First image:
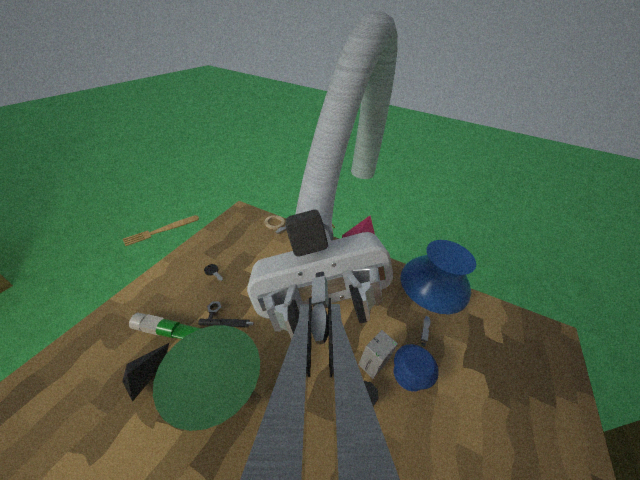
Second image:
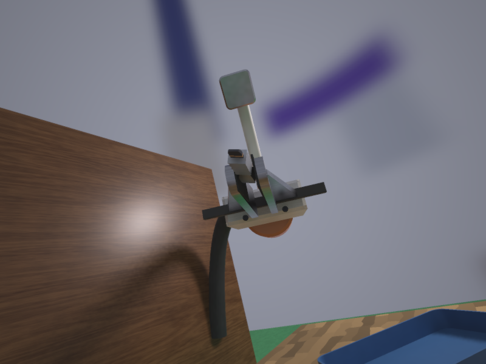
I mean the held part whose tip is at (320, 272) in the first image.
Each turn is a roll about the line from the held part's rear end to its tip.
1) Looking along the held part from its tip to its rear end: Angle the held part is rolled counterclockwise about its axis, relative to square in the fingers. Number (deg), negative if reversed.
-17
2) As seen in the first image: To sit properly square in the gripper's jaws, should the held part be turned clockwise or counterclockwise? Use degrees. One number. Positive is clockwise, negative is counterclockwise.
+17
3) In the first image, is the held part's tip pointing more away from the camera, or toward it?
Away
